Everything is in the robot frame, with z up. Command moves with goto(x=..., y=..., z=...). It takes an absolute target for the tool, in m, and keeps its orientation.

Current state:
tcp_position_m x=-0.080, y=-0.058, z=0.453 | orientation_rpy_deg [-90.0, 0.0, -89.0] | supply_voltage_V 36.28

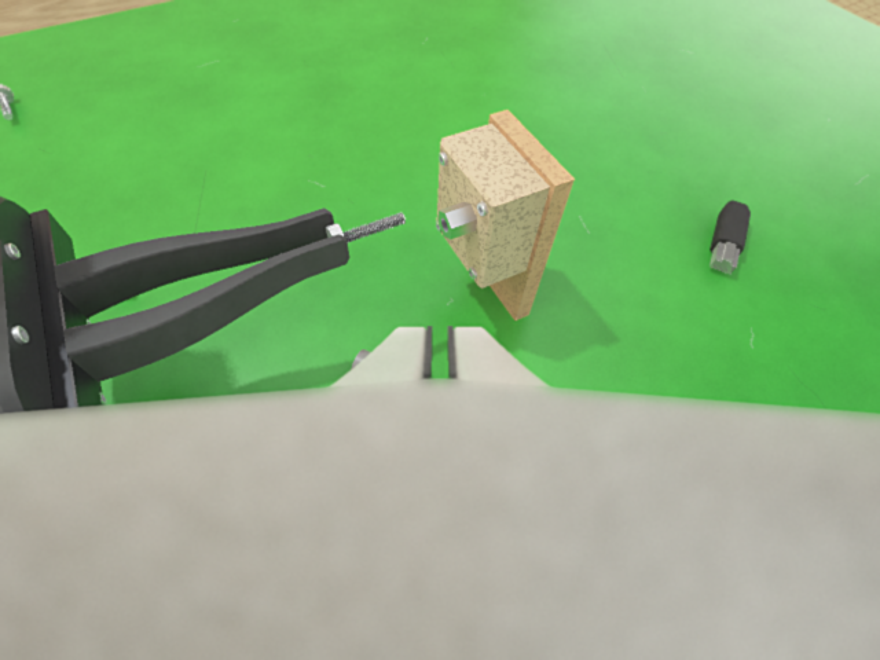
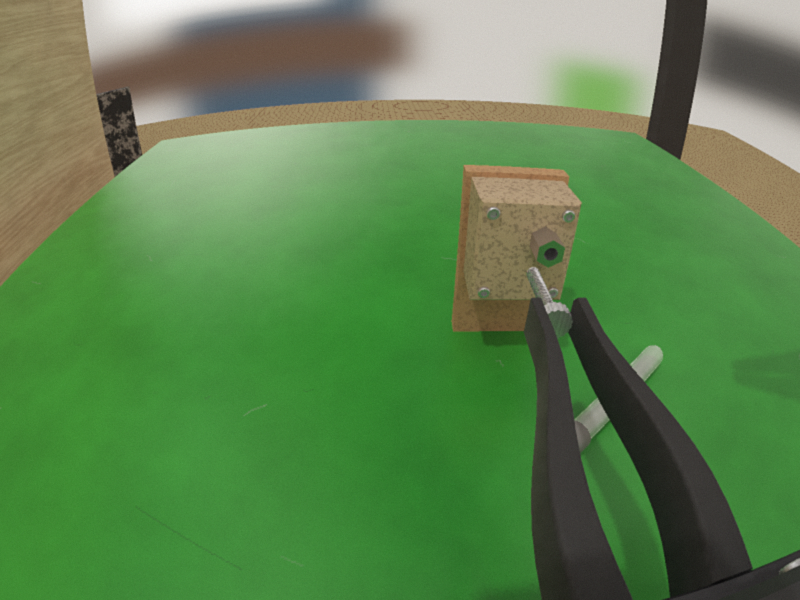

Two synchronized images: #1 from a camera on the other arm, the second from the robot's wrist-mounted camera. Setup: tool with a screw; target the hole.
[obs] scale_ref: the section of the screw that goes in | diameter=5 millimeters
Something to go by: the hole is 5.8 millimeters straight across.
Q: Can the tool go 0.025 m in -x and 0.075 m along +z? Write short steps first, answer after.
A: Now at x=-0.080, y=-0.058, z=0.453
Move by x=-0.025, y=0.000, z=0.075
x: -0.080 - 0.025 = -0.105
y: -0.058 + 0.000 = -0.058
z: 0.453 + 0.075 = 0.528
=> goto(x=-0.105, y=-0.058, z=0.528)

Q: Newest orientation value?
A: [-90.0, 0.0, -89.0]
